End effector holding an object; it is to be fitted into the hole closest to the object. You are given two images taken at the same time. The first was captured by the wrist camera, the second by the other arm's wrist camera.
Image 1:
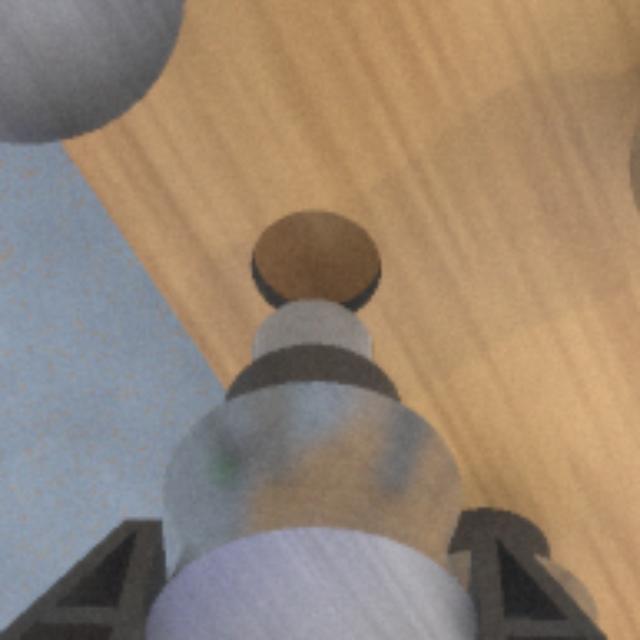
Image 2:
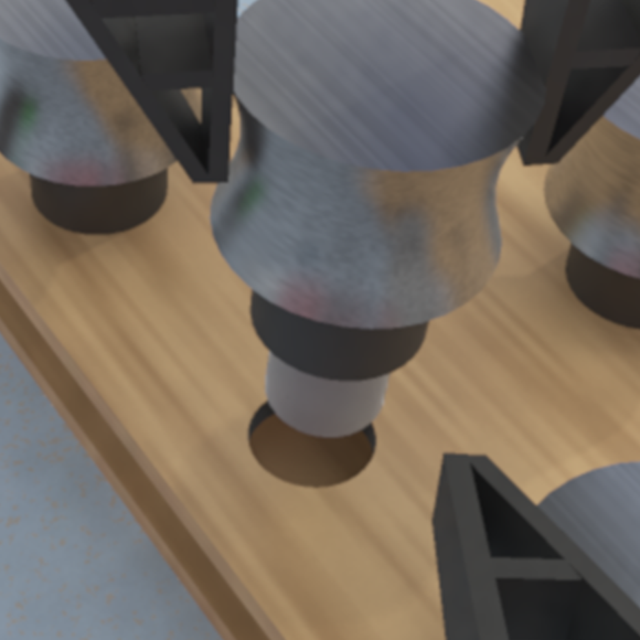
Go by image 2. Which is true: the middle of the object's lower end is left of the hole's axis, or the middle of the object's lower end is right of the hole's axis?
right
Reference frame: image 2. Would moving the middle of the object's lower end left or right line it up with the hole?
left
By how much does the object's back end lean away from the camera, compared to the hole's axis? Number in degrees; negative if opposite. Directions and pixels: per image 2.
0
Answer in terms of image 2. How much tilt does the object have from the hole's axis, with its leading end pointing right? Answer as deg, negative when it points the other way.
-3
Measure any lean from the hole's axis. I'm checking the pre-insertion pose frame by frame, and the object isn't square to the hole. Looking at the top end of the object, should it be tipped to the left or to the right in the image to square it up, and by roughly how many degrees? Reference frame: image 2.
To the left, about 3°
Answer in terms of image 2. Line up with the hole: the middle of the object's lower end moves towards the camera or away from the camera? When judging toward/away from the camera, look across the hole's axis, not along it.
away
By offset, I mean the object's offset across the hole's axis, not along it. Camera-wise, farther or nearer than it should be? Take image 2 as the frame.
Nearer
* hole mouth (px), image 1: [316, 268]
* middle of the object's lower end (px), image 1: [312, 347]
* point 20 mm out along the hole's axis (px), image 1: [307, 367]
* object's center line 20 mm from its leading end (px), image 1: [312, 460]
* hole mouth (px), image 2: [311, 436]
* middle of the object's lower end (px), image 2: [323, 392]
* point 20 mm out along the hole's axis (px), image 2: [324, 322]
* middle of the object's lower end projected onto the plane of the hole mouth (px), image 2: [316, 457]
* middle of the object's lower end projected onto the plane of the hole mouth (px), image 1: [317, 291]
